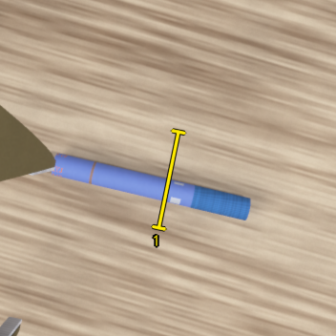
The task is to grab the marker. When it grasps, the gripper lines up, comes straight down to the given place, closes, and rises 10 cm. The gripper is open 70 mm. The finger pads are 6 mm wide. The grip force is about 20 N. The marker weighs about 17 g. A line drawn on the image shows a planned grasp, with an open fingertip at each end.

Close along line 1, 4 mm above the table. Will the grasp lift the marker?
Yes
